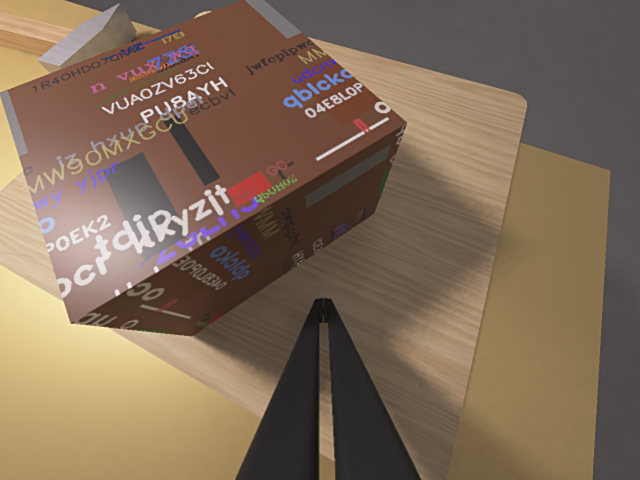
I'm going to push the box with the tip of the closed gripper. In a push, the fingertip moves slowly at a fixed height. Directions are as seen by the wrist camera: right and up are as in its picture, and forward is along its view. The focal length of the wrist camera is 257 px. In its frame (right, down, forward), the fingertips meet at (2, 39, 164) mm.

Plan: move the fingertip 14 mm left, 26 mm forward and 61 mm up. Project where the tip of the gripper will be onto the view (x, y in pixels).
(304, 211)

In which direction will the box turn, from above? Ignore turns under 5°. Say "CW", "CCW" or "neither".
CCW
